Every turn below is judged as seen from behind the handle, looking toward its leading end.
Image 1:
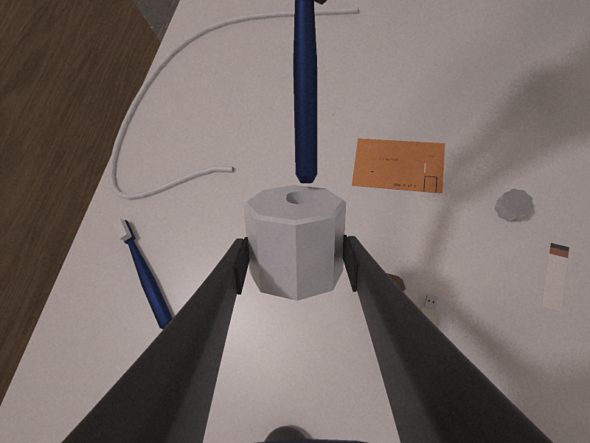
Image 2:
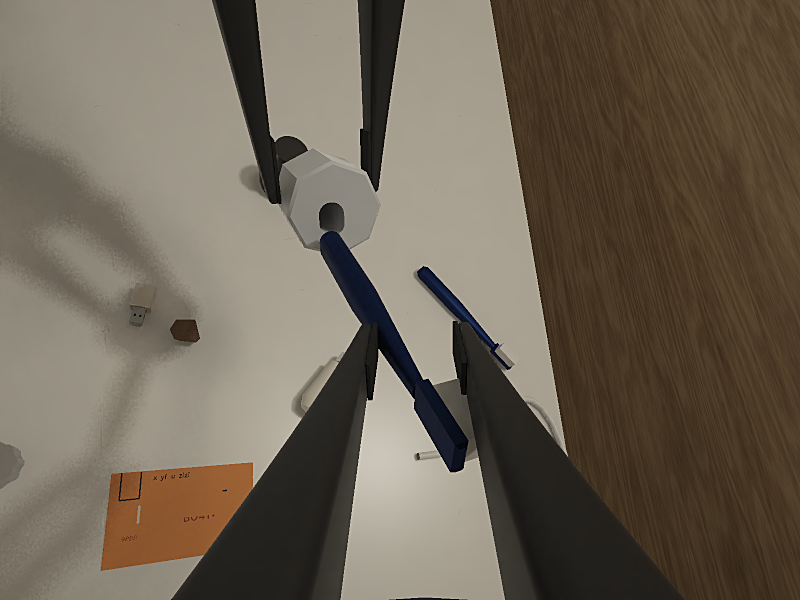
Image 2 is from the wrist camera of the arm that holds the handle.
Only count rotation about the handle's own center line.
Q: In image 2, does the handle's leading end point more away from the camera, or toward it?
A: Away

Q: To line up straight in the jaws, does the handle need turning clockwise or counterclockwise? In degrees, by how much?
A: Counterclockwise, 5°
